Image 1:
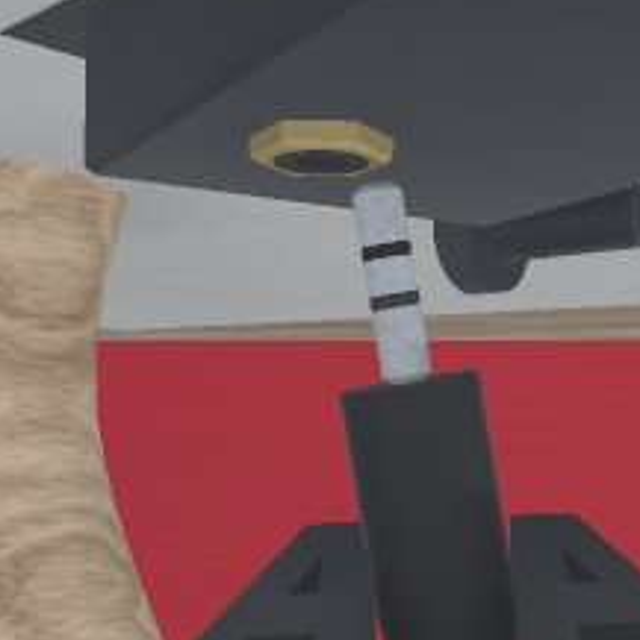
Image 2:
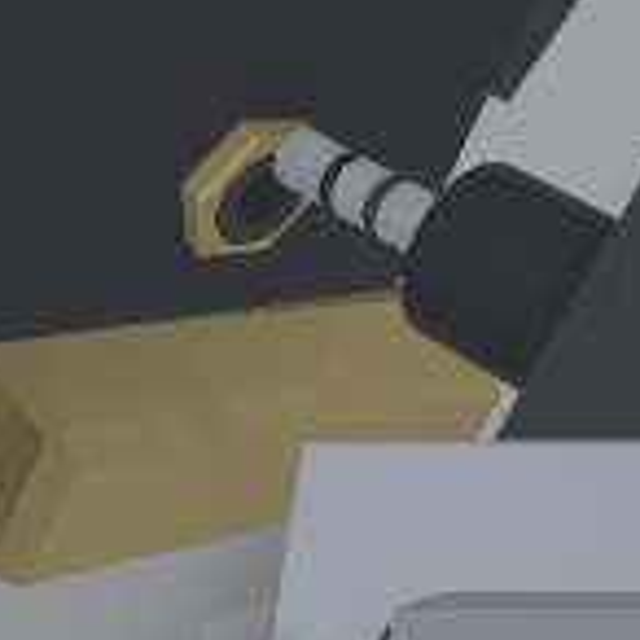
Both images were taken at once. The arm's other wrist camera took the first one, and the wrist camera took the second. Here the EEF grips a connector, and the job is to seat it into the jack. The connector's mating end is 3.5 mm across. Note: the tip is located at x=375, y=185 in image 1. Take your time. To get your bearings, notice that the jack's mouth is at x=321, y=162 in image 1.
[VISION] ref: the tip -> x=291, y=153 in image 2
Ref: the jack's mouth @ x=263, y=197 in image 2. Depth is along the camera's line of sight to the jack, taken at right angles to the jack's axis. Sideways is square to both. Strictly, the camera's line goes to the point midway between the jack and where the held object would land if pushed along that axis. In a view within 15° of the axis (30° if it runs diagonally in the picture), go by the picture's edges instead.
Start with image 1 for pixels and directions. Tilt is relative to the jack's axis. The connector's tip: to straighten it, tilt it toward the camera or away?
Away, by 6°.
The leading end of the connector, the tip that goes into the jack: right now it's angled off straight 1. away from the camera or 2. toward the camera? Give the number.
2
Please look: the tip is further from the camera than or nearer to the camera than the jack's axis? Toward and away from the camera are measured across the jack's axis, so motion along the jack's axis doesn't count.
further
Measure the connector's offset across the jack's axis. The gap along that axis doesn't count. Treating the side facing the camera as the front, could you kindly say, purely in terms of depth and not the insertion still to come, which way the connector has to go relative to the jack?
Toward the front
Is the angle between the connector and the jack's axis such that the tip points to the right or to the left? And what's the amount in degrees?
10 deg left
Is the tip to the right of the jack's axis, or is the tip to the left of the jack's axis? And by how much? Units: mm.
3.7 mm right
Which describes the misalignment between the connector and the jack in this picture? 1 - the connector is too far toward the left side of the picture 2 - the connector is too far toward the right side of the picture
2
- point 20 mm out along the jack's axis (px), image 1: x=318, y=453
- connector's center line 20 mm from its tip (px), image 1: x=422, y=464
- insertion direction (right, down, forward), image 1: [0.01, -1.00, 0.05]
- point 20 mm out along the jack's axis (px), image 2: x=486, y=409
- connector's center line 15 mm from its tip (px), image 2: x=482, y=257
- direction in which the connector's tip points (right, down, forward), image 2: [-0.77, -0.34, 0.54]
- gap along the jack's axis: 1.2 mm
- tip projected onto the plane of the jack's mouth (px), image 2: x=279, y=142
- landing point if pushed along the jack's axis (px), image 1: x=375, y=168
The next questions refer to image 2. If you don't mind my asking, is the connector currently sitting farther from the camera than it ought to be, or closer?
closer
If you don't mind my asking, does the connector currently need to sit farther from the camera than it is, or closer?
farther
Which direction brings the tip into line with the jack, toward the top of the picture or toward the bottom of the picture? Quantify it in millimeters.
3.0 mm down
